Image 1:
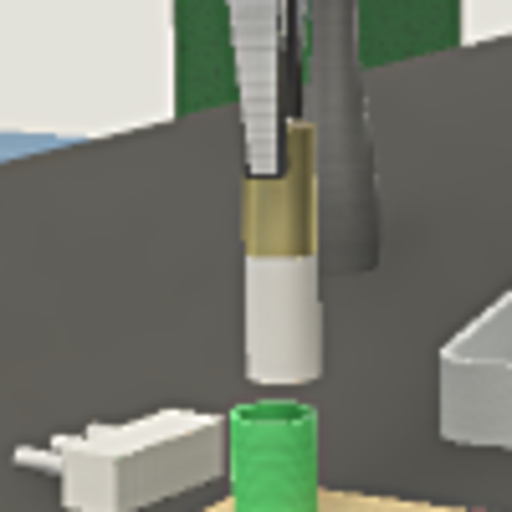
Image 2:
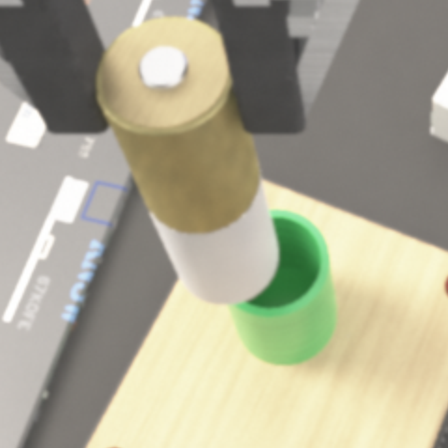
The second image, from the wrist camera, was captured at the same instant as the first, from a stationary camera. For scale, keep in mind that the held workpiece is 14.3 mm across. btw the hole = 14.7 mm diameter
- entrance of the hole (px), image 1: [273, 413]
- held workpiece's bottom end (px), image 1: [283, 376]
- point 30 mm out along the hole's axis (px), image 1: [270, 264]
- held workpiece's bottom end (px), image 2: [227, 257]
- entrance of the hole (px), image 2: [272, 261]
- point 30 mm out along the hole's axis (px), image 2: [250, 171]
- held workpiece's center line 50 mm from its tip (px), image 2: [164, 72]
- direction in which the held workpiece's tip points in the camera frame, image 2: [0.00, 0.52, 0.86]
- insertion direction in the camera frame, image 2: [0.00, 0.52, 0.86]
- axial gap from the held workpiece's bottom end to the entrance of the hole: 8.8 mm
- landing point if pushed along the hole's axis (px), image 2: [235, 280]
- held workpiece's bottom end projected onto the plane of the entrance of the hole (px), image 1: [284, 420]

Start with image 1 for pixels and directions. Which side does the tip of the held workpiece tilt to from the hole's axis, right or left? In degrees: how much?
0°

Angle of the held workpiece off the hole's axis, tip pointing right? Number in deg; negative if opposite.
0

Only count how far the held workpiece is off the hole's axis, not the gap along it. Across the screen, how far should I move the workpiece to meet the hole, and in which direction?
2.2 mm to the left

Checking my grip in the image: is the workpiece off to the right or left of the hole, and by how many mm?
Right, 2.2 mm

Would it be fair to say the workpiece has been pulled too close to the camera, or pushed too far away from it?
pulled

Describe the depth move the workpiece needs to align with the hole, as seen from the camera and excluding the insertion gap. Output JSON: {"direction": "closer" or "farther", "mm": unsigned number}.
{"direction": "farther", "mm": 5.7}

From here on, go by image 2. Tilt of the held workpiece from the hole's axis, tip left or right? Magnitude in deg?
0°
